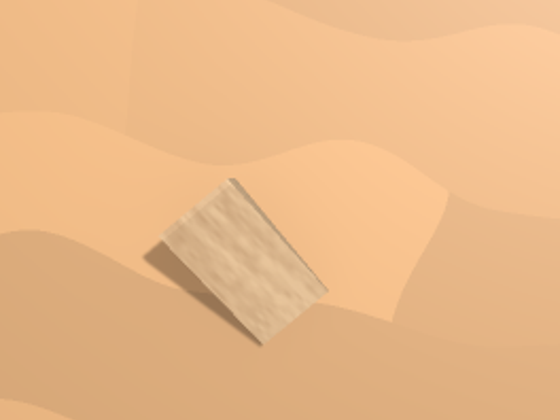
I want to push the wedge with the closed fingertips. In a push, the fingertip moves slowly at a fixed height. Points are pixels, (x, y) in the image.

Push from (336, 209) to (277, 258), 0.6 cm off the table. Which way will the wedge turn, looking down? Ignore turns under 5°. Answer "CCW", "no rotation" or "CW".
CW
